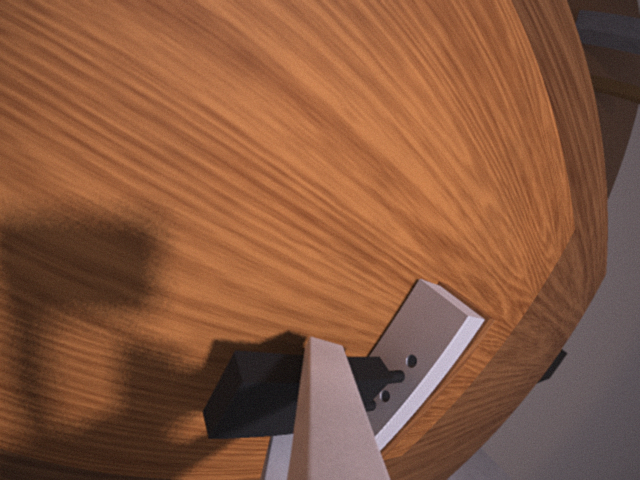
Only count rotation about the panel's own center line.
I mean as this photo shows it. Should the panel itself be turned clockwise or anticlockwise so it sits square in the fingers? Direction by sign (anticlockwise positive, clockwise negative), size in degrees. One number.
11
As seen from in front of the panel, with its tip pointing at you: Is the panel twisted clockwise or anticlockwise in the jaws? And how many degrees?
11° anticlockwise
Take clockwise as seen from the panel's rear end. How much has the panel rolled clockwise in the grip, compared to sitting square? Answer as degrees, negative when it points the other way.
11
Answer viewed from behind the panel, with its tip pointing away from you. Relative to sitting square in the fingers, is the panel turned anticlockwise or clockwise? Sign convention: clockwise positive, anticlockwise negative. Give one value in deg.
11
